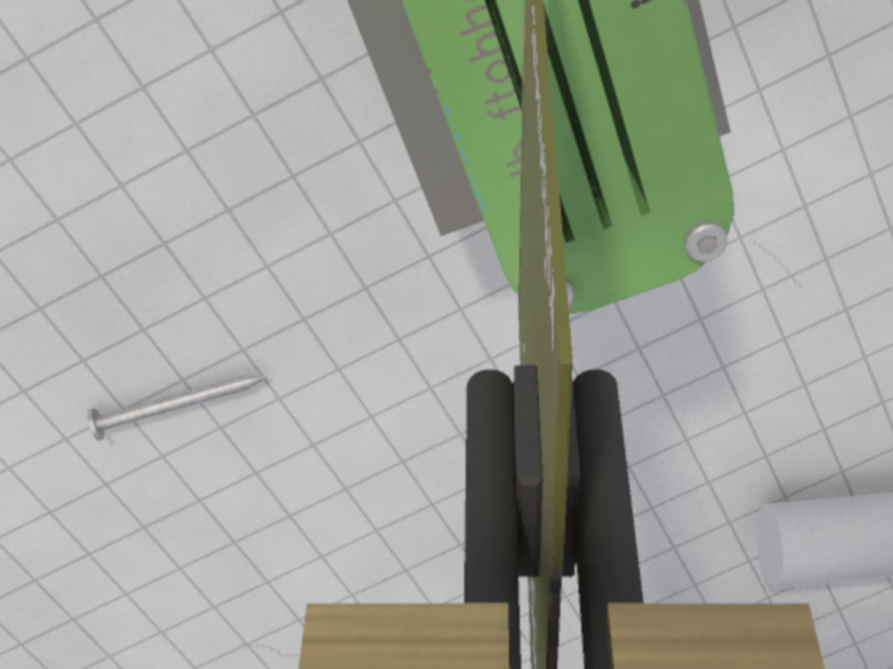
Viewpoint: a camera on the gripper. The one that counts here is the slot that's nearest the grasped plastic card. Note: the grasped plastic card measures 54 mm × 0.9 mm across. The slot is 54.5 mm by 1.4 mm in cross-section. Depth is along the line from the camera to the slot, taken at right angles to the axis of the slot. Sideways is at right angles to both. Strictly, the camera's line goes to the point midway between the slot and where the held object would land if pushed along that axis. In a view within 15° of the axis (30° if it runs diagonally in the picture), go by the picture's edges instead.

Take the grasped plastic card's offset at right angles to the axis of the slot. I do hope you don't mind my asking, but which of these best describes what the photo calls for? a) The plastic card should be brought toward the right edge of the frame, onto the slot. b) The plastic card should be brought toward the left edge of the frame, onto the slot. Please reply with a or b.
a
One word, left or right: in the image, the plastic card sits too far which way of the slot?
left
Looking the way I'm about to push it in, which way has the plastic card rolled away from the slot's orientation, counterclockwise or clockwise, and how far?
Clockwise, 18.0°.
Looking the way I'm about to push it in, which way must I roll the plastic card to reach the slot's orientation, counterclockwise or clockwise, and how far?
Counterclockwise, 18.0°.
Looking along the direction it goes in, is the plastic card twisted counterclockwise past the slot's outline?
No.
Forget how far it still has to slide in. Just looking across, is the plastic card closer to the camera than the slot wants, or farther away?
farther away
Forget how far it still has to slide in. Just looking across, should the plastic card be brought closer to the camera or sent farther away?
closer
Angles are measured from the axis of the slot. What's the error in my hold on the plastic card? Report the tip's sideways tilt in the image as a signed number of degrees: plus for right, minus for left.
8.0°
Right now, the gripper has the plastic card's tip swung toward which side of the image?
Right
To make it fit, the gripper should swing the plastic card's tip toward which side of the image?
Left
